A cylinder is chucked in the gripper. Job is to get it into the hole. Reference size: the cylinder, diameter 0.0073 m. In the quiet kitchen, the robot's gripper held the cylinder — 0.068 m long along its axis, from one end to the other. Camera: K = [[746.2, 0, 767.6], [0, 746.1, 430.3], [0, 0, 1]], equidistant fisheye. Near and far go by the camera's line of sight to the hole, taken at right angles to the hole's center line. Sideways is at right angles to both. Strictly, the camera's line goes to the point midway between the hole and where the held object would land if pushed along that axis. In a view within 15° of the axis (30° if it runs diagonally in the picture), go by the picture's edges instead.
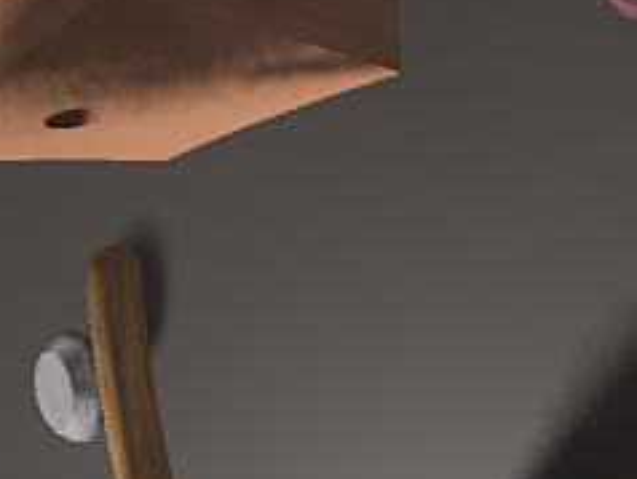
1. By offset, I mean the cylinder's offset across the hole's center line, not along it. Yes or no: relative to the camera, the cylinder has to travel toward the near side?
No

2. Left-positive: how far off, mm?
-4.2 mm

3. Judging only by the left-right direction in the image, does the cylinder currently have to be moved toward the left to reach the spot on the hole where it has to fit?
Yes

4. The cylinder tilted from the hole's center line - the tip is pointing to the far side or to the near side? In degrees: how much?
4° to the far side

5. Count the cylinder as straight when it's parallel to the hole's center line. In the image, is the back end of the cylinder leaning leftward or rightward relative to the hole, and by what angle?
Leftward, 3°

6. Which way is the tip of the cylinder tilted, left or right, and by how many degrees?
Right, 3 degrees
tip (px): (111, 245)
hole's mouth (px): (73, 118)
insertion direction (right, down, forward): [-0.10, -0.96, -0.25]
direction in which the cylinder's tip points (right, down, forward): [-0.12, -0.98, -0.17]
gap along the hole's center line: 18.0 mm
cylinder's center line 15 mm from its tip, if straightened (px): (129, 369)
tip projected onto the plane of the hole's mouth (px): (103, 100)
